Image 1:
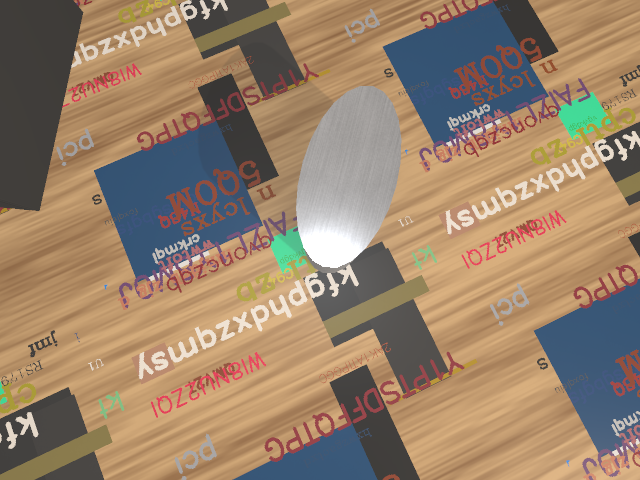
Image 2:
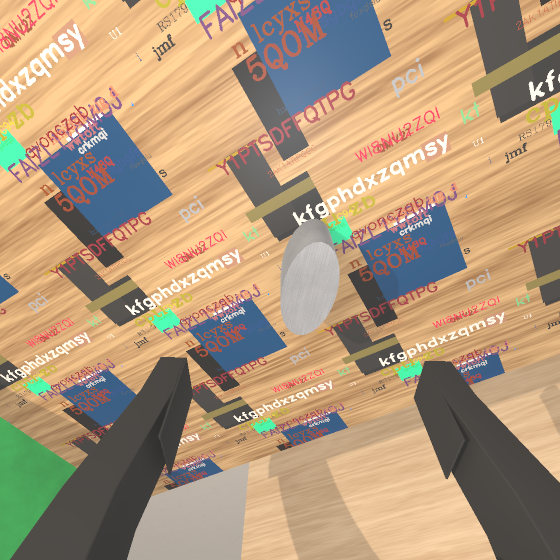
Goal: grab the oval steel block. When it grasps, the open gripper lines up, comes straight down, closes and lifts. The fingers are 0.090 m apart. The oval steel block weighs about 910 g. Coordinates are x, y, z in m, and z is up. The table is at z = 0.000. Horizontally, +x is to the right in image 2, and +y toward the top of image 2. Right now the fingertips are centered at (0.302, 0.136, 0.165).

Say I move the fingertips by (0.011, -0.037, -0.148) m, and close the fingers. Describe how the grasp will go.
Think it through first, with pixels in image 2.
Open fingertips: (251, 273) and (362, 274)
Their height above the table: 0.017 m
Way in: clear.
The fingers overlap it by 0.027 m from their tips.
Width at the pads: 0.042 m
Once gripped, the pads press on it head-on.
Weight: about 910 g
Center of mass: (307, 277), 0.000 m horizontally from the middle of where it's gripped
The pads can hold that.
Answer: It's held firmly, and lifts cleanly.
